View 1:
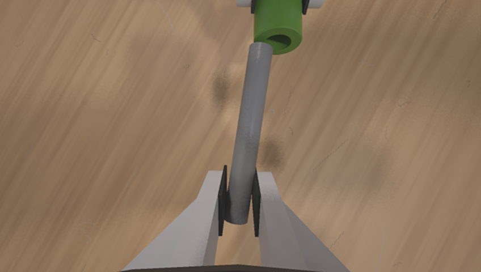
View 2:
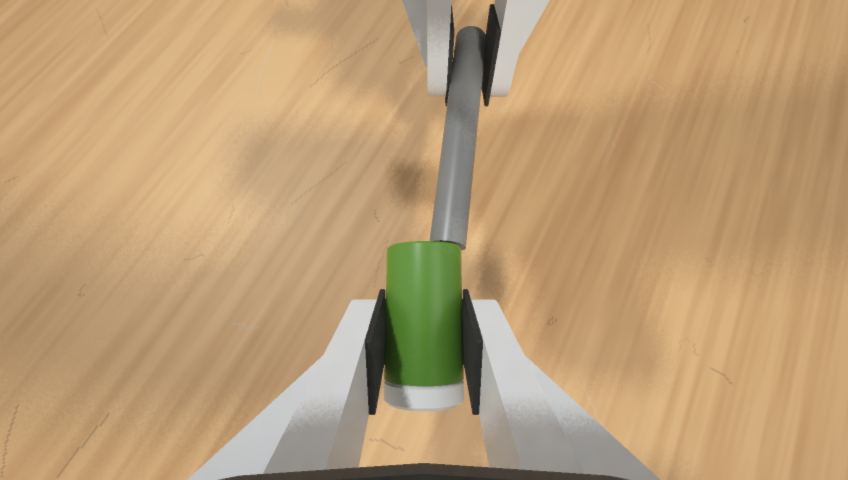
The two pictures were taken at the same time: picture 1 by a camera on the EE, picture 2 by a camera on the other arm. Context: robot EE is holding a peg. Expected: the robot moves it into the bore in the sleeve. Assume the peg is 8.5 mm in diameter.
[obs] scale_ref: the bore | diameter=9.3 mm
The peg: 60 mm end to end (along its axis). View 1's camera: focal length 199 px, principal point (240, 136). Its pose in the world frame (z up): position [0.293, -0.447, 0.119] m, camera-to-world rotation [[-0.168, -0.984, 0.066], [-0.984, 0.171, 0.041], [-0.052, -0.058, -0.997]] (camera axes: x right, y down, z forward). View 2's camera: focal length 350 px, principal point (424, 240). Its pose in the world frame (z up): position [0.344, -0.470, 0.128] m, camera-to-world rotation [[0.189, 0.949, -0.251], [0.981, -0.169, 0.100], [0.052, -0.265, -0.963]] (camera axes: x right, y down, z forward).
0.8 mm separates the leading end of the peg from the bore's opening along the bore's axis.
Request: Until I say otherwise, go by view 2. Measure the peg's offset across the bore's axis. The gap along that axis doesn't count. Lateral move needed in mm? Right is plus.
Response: -5 mm
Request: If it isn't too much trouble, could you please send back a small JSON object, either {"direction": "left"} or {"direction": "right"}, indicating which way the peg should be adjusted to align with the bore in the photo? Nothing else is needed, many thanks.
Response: {"direction": "left"}
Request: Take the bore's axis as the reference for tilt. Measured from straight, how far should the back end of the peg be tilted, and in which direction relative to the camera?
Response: 6°, toward the camera
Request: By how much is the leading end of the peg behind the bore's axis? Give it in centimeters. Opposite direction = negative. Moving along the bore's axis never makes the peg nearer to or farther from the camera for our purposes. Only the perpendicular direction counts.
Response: 0.2
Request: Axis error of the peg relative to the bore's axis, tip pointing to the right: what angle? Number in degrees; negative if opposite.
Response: -7
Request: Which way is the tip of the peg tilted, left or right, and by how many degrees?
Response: Left, 7 degrees
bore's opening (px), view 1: (277, 42)
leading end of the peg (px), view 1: (261, 48)
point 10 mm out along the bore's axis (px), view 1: (277, 70)
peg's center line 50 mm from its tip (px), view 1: (239, 190)
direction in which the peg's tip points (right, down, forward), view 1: [0.15, -0.99, 0.03]
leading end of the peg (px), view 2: (447, 246)
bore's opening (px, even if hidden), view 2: (423, 247)
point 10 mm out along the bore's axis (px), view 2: (423, 204)
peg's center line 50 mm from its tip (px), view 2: (467, 68)
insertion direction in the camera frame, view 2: [0.00, 0.98, -0.20]
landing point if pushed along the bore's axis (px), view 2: (447, 249)
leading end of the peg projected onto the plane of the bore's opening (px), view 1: (261, 46)
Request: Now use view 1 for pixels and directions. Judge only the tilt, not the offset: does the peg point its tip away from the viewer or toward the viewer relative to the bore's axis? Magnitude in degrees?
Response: toward, 4°
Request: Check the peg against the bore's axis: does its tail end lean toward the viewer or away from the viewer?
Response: away
